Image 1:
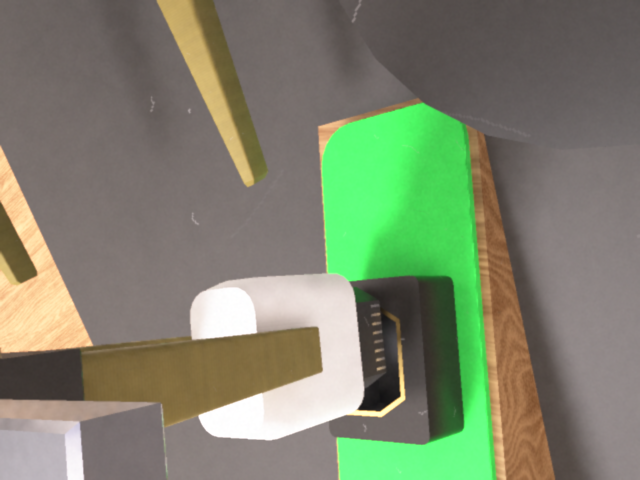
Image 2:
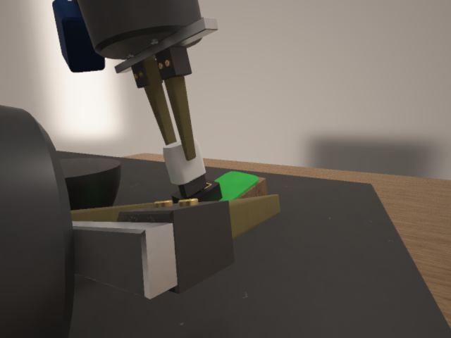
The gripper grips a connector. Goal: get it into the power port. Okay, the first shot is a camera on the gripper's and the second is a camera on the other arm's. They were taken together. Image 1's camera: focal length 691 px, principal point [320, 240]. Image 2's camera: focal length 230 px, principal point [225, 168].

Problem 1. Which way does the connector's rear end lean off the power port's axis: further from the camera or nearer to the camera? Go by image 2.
Further
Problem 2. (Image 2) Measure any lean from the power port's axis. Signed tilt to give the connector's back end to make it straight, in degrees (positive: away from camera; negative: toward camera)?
-5°
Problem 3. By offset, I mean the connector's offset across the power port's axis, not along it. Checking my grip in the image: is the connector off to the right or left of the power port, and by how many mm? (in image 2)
Left, 3 mm
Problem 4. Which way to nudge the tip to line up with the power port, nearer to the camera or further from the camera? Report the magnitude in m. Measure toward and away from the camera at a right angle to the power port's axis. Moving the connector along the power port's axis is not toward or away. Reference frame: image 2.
Further, 0.005 m
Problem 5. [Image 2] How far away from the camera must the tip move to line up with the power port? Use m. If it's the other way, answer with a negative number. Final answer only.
+0.005
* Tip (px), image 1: [357, 337]
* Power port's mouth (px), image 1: [371, 359]
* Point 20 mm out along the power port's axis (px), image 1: [314, 367]
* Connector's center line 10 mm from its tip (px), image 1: [331, 342]
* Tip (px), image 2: [192, 190]
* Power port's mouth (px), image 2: [195, 188]
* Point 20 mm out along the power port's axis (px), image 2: [190, 168]
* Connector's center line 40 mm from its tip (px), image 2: [180, 146]
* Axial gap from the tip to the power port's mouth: 0.002 m
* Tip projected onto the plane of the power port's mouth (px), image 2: [192, 192]
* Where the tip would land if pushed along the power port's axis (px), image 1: [361, 336]
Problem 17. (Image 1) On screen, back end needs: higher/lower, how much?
Higher, 3°
